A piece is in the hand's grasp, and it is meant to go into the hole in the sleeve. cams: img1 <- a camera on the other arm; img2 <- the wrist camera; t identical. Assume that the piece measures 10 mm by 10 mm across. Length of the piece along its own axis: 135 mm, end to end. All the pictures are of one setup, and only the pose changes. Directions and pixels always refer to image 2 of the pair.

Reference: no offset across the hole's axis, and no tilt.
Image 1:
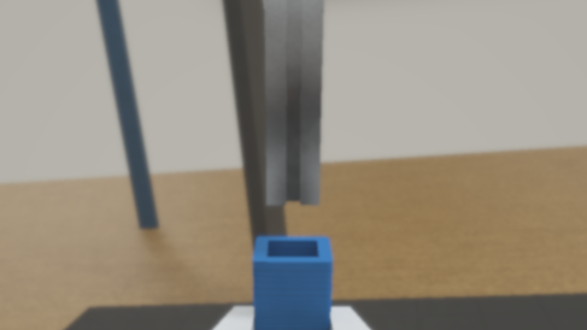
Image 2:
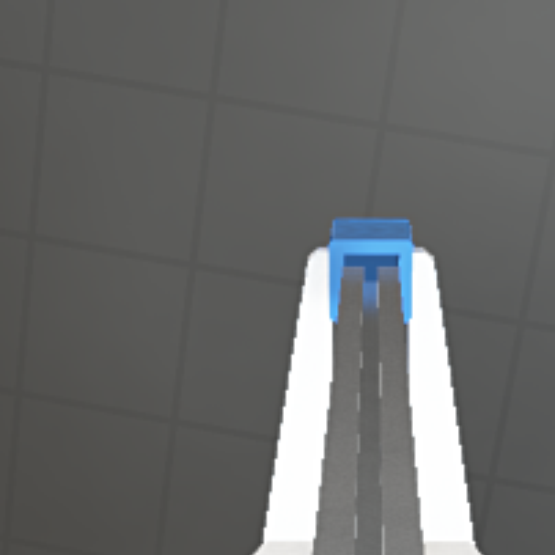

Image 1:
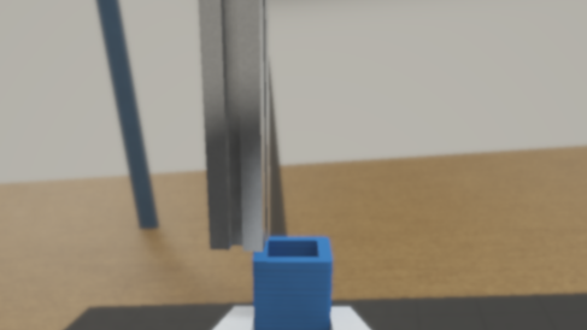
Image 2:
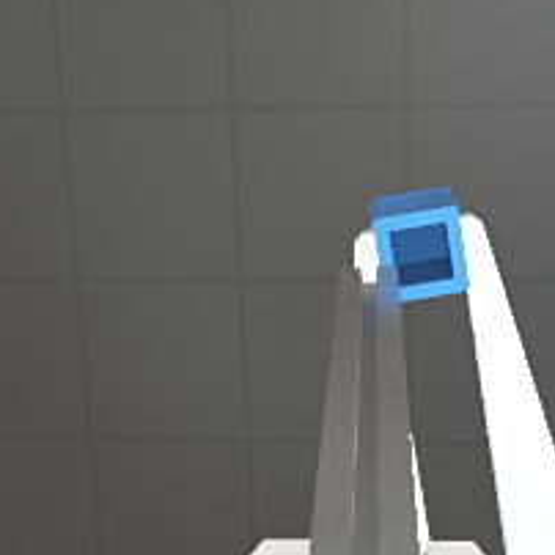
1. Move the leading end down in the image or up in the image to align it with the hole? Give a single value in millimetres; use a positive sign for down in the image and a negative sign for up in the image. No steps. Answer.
-6
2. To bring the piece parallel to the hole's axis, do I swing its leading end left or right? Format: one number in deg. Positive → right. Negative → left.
0
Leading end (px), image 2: [370, 294]
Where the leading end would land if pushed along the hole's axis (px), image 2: [370, 290]
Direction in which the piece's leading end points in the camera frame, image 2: [0.01, -0.30, 0.95]

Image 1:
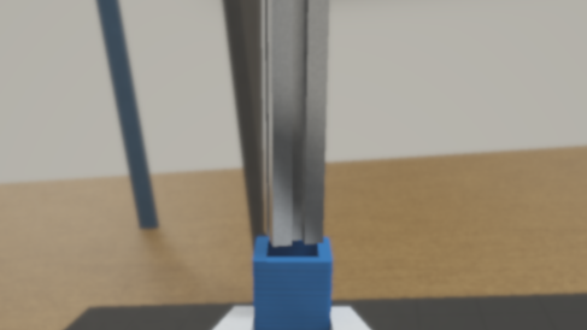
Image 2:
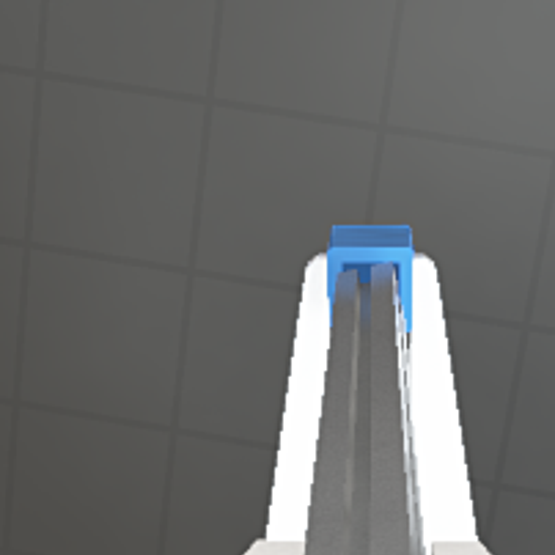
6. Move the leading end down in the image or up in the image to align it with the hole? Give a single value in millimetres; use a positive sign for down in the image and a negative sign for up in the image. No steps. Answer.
0
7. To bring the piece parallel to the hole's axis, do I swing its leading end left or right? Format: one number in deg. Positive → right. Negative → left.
0
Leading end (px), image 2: [370, 294]
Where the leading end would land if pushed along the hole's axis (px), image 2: [370, 291]
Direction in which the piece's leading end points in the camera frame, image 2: [0.01, -0.30, 0.95]
